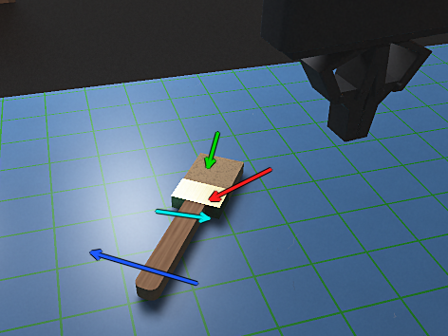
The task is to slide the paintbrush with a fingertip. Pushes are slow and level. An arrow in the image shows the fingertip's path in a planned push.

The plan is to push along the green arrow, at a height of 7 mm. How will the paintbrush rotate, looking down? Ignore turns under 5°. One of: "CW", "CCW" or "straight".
straight
